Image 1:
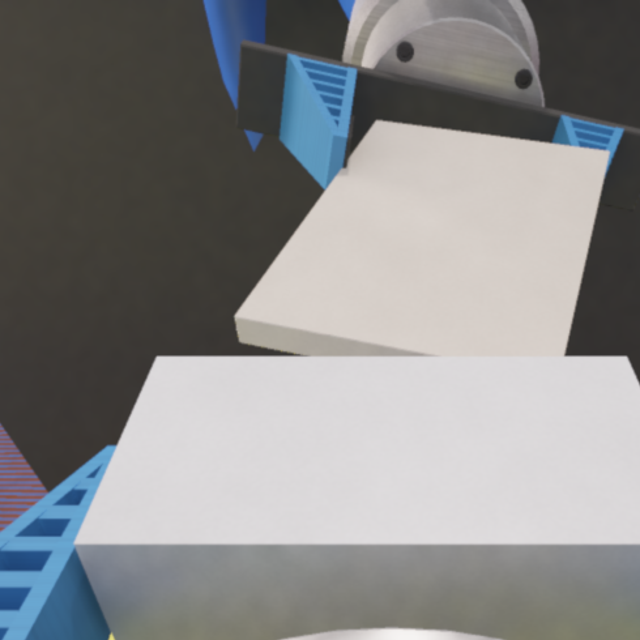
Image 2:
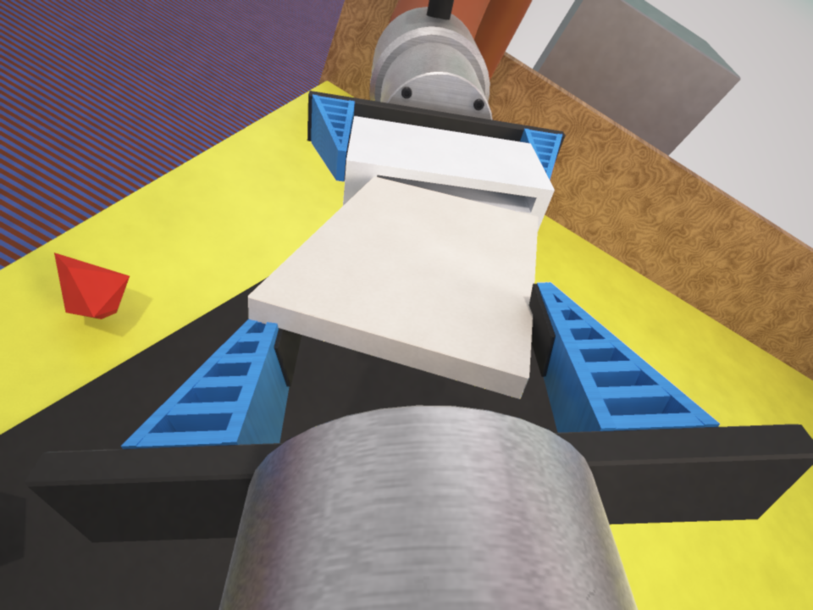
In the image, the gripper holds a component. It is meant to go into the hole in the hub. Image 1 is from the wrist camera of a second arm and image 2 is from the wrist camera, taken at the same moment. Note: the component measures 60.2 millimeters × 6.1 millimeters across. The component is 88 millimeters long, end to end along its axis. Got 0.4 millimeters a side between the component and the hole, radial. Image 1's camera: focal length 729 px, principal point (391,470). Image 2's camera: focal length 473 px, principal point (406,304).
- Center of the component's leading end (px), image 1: (389,360)
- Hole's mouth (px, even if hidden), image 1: (374,392)
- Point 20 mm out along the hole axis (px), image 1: (376,332)
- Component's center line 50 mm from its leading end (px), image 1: (454,221)
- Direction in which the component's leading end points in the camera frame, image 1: [-0.29, 0.72, -0.63]
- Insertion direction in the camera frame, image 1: [0.00, 0.66, -0.75]
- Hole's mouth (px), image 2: (456,194)
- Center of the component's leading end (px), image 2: (452,204)
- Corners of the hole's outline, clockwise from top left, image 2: (376,174), (536,197), (530,213), (374,191)
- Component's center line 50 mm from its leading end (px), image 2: (421,265)
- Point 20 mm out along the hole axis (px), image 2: (462,223)
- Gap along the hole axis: 9 mm
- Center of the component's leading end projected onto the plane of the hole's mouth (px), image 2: (450,191)
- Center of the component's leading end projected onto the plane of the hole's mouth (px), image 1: (389,388)

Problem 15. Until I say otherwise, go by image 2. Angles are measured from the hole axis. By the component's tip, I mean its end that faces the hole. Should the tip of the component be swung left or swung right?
It should be swung left.

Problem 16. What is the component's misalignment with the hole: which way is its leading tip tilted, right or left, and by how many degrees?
Right, 13 degrees

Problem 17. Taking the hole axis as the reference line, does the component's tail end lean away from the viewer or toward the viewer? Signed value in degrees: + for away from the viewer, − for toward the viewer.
-13

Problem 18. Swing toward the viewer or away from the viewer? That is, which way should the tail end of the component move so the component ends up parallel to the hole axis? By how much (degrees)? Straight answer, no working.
Away, 13 degrees

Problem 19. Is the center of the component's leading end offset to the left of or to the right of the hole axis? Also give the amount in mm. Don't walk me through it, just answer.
Left, 2 mm

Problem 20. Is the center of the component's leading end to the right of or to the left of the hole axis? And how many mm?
Left, 2 mm

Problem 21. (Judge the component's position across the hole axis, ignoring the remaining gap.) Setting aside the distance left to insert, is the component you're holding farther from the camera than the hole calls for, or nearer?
Nearer

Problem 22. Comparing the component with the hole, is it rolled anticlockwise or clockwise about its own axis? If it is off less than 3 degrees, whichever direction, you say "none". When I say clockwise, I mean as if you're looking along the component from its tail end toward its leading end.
none

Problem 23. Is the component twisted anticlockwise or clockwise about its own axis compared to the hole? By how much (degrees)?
Anticlockwise, 1 degree

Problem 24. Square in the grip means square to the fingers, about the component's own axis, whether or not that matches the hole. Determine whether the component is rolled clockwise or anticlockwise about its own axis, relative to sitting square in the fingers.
Clockwise

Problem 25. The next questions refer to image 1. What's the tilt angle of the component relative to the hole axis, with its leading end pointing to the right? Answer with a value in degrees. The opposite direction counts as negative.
-17

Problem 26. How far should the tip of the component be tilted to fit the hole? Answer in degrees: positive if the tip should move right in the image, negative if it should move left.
+17°
